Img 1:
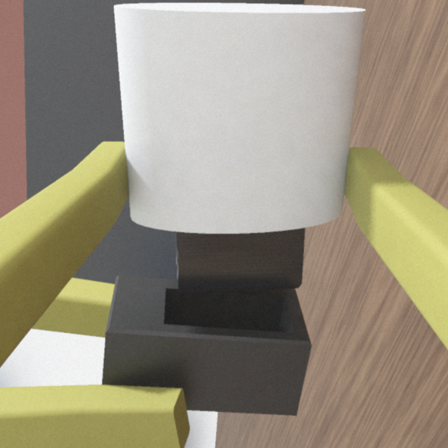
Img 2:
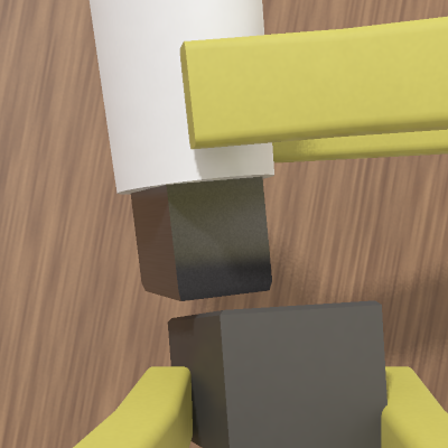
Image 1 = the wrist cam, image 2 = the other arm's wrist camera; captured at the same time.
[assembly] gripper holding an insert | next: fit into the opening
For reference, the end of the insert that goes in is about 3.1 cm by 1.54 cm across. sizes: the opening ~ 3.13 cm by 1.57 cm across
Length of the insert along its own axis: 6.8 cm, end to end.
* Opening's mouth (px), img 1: (227,309)
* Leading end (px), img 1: (237,277)
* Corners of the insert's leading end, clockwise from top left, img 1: (179,266), (286,262), (298,288), (181,294)
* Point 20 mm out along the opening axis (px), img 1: (238,238)
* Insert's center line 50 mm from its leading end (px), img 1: (241,87)
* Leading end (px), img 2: (203,290)
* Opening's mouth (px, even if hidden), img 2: (258,310)
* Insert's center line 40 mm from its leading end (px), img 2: (176,47)
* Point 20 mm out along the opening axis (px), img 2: (250,194)
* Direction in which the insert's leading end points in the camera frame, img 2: [0.09, 0.97, 0.21]
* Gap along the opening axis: 4.1 mm
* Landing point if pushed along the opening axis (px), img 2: (204,314)
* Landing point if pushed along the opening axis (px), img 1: (234,290)
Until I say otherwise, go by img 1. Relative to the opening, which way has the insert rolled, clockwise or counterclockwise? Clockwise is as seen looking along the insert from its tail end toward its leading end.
Counterclockwise
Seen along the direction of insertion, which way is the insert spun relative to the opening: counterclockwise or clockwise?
It's spun counterclockwise.
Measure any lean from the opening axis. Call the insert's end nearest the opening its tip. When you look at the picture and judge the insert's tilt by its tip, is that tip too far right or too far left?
The tip is too far right.
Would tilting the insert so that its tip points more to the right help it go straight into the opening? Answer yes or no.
no
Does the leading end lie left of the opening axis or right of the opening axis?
Right
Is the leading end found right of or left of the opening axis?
Right
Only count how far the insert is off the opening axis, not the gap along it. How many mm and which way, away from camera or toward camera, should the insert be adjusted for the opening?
9.3 mm toward the camera.
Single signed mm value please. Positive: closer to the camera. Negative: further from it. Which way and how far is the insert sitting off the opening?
-9.3
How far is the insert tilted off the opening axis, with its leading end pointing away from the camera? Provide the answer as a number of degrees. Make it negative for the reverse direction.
-2
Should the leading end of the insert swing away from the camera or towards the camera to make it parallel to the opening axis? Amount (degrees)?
Away, 2°
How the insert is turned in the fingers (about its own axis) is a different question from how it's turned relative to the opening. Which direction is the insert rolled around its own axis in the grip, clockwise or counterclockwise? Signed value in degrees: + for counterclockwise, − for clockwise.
8
